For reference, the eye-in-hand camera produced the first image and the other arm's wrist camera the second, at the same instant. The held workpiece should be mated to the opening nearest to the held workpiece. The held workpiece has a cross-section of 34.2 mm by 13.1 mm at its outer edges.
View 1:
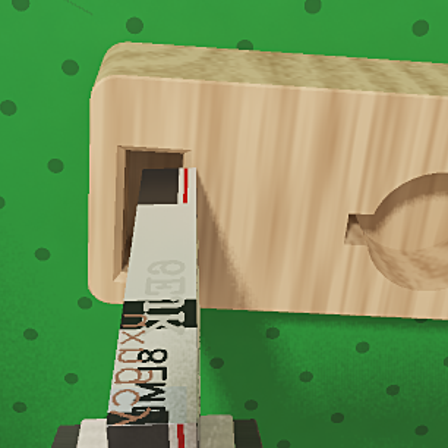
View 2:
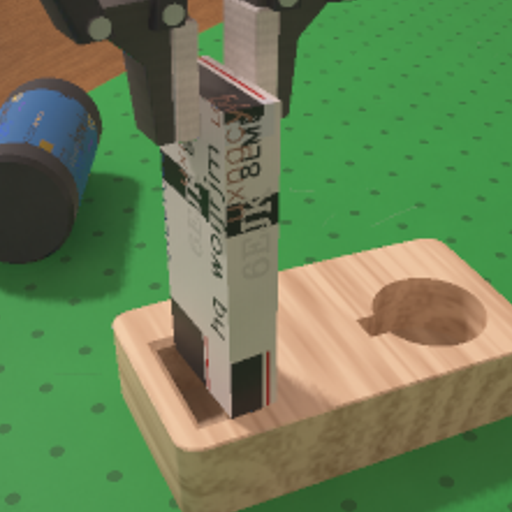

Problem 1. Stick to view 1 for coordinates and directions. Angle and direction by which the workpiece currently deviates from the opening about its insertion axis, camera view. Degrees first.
5° counterclockwise

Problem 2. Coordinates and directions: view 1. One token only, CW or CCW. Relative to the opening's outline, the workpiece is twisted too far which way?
CCW

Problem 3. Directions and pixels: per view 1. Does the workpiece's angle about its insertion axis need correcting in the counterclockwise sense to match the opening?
No.

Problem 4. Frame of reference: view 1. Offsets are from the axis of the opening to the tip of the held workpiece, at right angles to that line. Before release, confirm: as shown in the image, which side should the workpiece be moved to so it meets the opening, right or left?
Left

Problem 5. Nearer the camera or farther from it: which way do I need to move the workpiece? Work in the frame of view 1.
Nearer the camera.

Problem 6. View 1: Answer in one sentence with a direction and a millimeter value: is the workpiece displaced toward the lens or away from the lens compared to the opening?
It is displaced 2.4 mm away from the lens.
